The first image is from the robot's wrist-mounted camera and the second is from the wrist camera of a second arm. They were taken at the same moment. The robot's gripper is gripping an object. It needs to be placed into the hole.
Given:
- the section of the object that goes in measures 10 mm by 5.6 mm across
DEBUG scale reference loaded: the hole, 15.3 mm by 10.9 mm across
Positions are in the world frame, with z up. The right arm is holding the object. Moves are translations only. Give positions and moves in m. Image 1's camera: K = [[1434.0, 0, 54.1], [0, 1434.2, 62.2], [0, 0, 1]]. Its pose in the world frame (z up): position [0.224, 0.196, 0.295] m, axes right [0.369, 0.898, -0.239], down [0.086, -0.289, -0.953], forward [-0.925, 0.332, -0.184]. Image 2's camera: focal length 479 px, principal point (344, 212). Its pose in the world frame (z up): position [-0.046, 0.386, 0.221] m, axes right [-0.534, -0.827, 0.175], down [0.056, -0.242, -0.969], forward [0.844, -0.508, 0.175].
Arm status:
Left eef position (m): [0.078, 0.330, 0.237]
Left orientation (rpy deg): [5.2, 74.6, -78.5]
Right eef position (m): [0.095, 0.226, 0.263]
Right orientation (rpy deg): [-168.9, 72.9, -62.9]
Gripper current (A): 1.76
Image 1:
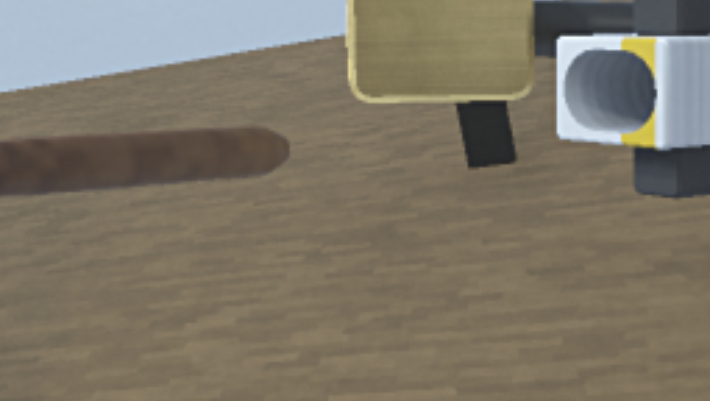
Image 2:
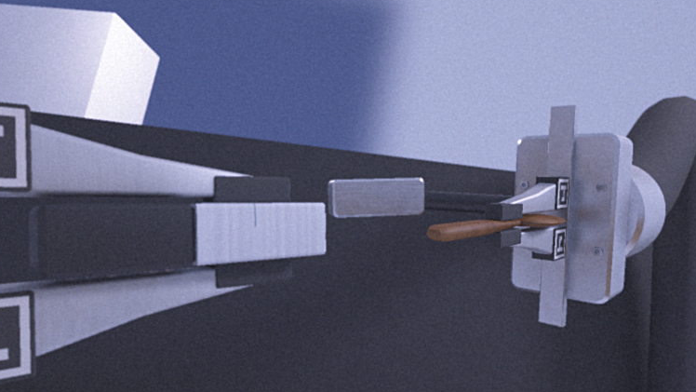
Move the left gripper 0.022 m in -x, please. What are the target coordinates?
[0.056, 0.330, 0.237]
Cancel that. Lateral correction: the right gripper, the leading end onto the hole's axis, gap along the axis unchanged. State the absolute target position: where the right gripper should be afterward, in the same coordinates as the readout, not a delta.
[0.094, 0.227, 0.267]
